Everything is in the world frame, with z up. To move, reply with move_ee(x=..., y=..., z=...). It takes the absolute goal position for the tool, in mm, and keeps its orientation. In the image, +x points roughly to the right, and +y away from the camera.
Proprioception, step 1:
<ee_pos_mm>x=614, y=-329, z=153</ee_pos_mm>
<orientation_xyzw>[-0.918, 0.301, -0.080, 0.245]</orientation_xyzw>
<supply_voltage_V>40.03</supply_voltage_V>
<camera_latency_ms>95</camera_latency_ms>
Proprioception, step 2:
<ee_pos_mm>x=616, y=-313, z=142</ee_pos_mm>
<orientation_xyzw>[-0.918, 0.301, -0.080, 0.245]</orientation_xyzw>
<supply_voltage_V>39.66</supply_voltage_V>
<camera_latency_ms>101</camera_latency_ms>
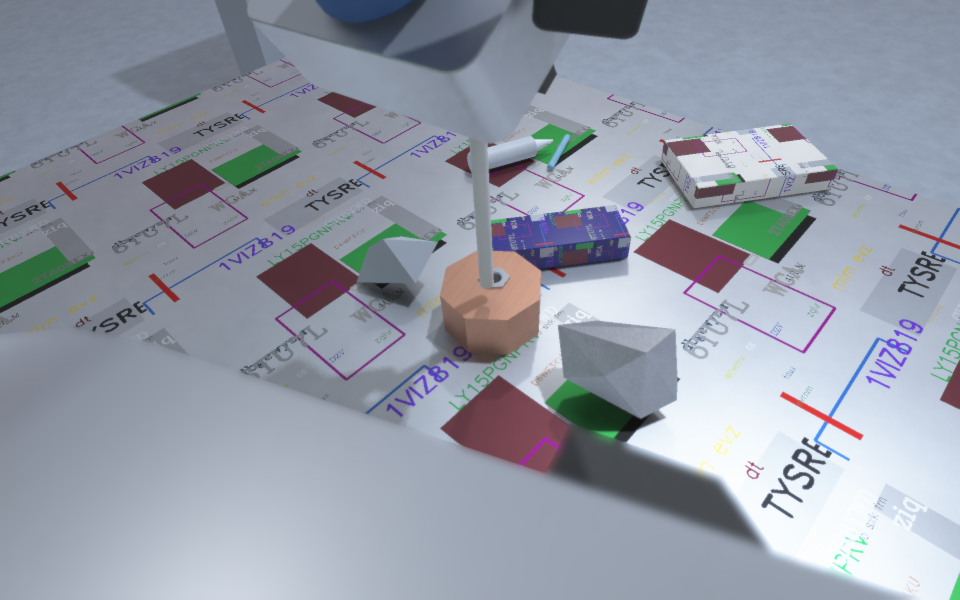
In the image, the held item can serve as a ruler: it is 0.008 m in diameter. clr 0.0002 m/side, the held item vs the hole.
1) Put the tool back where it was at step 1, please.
move_ee(x=614, y=-329, z=153)
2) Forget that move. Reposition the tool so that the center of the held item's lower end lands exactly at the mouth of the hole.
move_ee(x=620, y=-298, z=133)
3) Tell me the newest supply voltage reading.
39.66 V
